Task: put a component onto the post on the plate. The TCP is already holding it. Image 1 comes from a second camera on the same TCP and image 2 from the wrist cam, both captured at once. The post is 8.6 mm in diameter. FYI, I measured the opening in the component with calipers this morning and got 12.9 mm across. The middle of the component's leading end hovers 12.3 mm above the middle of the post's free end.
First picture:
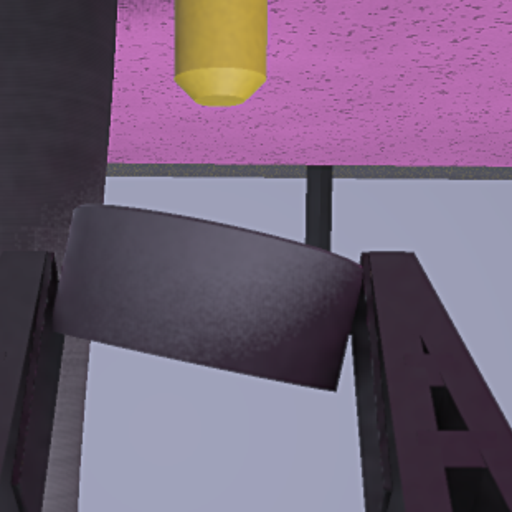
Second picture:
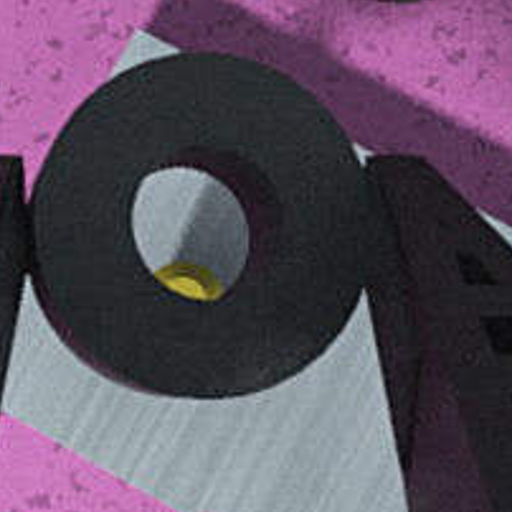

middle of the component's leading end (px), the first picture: (219, 239)
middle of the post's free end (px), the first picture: (219, 101)
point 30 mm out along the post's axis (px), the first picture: (216, 422)
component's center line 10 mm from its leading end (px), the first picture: (197, 338)
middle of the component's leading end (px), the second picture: (181, 237)
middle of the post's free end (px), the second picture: (182, 301)
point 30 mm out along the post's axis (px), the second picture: (179, 274)
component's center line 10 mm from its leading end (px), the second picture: (203, 224)
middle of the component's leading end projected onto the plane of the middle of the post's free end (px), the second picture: (182, 251)
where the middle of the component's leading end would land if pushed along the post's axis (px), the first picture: (220, 112)

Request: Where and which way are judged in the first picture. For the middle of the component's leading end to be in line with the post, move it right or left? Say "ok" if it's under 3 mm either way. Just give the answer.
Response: ok

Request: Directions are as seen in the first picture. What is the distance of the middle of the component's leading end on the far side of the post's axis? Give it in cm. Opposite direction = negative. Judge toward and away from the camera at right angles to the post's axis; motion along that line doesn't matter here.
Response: 0.5

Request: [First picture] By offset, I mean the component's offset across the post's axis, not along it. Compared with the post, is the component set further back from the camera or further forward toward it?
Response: Further back

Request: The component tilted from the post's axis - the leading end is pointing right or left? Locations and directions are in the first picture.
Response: right
